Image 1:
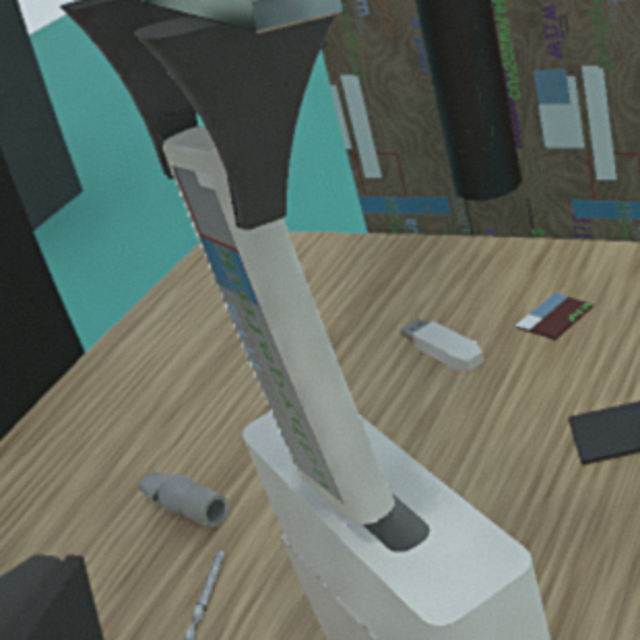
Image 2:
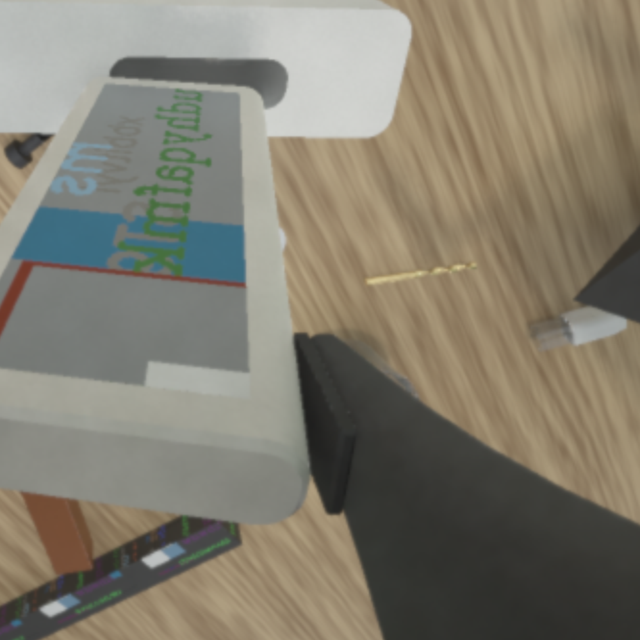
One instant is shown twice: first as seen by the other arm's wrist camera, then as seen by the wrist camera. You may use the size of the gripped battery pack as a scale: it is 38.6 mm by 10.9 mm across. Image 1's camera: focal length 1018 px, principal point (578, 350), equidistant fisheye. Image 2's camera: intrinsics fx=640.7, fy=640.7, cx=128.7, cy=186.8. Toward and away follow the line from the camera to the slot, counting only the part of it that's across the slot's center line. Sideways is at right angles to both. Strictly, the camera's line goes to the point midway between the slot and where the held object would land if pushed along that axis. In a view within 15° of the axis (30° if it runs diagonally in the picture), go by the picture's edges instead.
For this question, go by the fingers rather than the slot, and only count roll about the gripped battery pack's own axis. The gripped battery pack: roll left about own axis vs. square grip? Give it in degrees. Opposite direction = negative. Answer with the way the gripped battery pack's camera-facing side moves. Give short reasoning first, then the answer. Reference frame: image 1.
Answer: Across its tip, its midline runs from (330, 500) to (361, 481)
Square in the fingers, that would run from (330, 500) to (361, 481)
So it's rolled about 0°
Answer: 0
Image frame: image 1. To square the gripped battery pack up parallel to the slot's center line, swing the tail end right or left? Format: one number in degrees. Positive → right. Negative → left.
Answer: +3
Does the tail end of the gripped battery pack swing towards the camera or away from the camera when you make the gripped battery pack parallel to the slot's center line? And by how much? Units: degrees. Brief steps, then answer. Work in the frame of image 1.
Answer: Tip at (346, 490)
50 mm back along its center line: (271, 313)
If it were straight, that would be at (287, 323)
The difference has a component of 17.0 px away from the camera
At about 2.21 px/mm, that's 17.0 / 2.21 = 7.7 mm
Its tail end leans asin(7.7 / 50) = 9° that way, so its tip points towards the camera
Answer: Towards, 9°
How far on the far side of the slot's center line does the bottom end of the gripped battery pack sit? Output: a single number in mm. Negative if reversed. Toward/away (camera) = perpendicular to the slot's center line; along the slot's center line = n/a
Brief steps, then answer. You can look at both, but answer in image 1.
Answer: Image 1: tip at (346, 490), slot at (374, 505)
Image 2: tip at (172, 104), slot at (198, 83)
Let g be the gap along the axis, d the offset away from image 1's camera, and s the offset to the right in image 1
s ≈ -5.3 mm
In image 1 it looks 5.7 mm out along the axis: 0.76 g + 0.65 d + 0.01 s = 5.7
In image 2 it looks 2.1 mm out along the axis: 0.34 g - 0.63 d - 0.69 s = 2.1
Solving: g = 3.7 mm, d = 4.5 mm
Answer: +4.5
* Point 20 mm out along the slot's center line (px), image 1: (352, 444)
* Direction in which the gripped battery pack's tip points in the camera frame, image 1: [0.24, 0.85, 0.46]
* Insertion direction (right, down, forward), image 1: [0.13, 0.81, 0.58]
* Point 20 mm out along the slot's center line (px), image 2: (210, 117)
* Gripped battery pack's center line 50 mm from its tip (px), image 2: (144, 222)
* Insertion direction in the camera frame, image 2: [-0.02, -0.46, 0.89]
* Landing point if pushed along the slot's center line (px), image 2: (170, 98)
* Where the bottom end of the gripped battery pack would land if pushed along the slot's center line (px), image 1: (350, 501)
